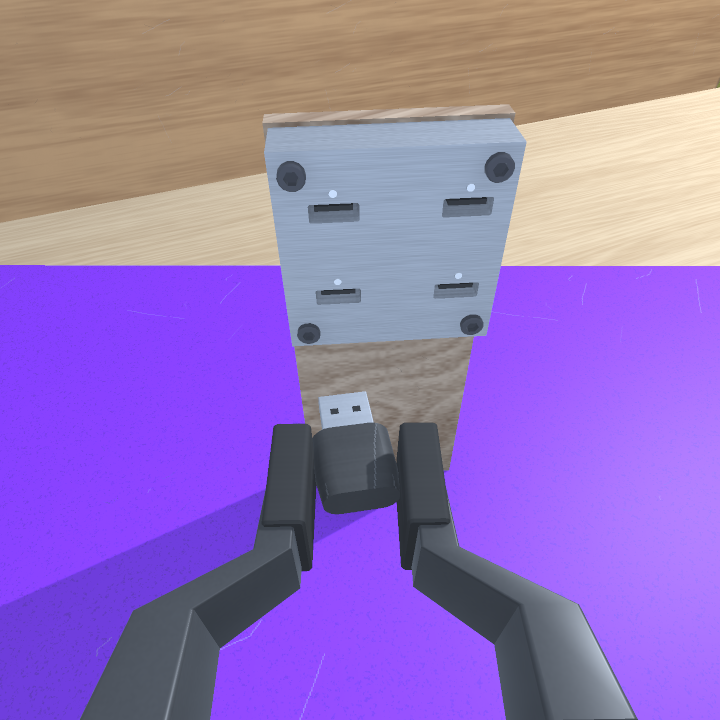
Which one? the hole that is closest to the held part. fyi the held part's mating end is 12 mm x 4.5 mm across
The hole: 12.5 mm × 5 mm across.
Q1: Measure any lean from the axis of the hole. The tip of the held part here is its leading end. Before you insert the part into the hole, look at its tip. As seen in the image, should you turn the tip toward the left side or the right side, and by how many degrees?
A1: The right side, 5.6 degrees
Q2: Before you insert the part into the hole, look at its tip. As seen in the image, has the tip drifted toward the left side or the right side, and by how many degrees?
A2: The left side, 5.6 degrees
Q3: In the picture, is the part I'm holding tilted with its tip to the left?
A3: Yes
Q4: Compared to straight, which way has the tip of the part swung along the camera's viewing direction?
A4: Away from the camera
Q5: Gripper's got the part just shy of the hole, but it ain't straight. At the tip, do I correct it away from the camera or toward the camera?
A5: Toward
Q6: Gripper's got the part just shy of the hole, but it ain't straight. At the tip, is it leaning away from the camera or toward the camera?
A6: Away
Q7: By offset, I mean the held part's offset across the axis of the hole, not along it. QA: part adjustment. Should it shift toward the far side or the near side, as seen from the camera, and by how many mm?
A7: Near side, 8.6 mm
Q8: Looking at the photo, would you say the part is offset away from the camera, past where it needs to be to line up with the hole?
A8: Yes
